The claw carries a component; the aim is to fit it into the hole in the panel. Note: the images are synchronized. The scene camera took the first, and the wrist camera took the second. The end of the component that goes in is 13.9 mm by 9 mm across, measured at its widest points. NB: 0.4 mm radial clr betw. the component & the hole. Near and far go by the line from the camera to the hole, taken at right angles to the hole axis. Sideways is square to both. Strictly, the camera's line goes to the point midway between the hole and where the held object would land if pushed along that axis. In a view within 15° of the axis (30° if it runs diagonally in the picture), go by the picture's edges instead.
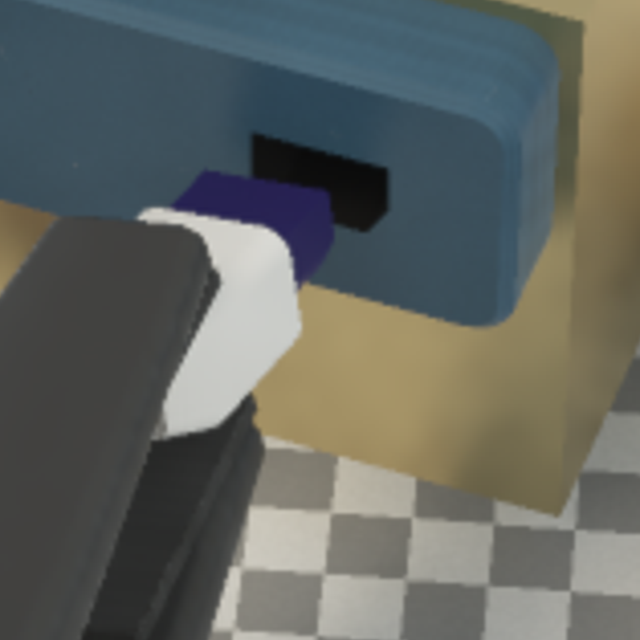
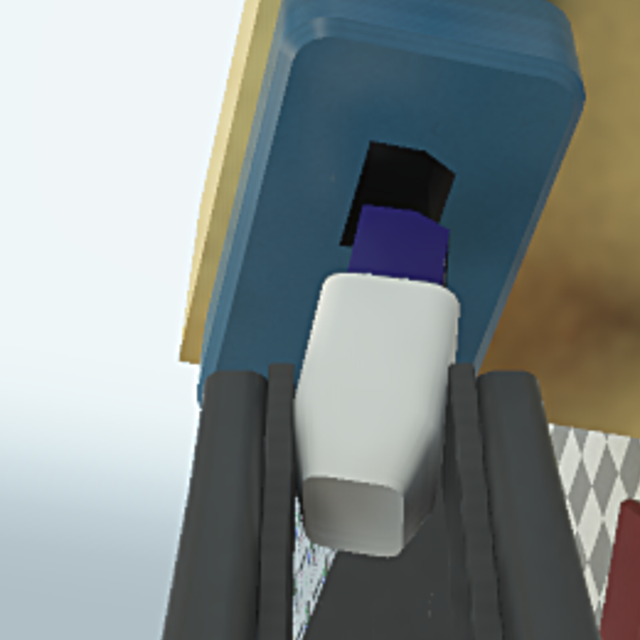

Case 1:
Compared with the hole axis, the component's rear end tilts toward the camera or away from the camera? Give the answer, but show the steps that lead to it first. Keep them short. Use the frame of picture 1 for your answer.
Tip at (273, 218)
10 mm back along its center line: (223, 271)
If it were straight, that would be at (236, 286)
The difference has a component of 5.8 px toward the camera
At about 6.8 px/mm, that's 5.8 / 6.8 = 0.9 mm
Its rear end leans asin(0.9 / 10) = 5° that way, so its tip points away from the camera
Final answer: toward

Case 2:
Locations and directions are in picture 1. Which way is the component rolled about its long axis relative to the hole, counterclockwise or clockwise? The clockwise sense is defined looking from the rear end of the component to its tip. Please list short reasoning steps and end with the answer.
Across its tip, its midline runs from (212, 207) to (335, 229)
Matched to the hole, that would run from (211, 194) to (335, 242)
So it's rolled about 13° counterclockwise
Final answer: counterclockwise

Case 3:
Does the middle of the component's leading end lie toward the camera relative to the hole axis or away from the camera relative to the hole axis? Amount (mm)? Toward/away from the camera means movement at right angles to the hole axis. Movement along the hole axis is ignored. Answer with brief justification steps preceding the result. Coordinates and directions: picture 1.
Picture 1: tip at (273, 218), hole at (319, 185)
Picture 2: tip at (405, 255), hole at (399, 202)
Let g be the gap along the axis, d the offset away from picture 1's camera, and s the offset to the right in picture 1
s ≈ -2.5 mm
In picture 1 it looks 4.9 mm out along the axis: 0.74 g + 0.67 d = 4.9
In picture 2 it looks 0.5 mm across the axis (right is positive): 0.82 d + 0.57 s = 0.5
Solving: g = 4.5 mm, d = 2.3 mm
Final answer: away, 2.3 mm

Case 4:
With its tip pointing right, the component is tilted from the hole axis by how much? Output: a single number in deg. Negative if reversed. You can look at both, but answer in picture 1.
10
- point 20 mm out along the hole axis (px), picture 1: (246, 323)
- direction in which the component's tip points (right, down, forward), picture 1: [0.46, -0.44, 0.77]
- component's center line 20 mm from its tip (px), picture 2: (374, 409)
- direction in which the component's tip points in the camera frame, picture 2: [0.18, -0.66, 0.73]
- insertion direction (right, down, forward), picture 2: [0.02, -0.59, 0.81]
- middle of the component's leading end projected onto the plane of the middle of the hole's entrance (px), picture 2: (404, 226)
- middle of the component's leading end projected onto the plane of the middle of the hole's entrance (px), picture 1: (289, 187)
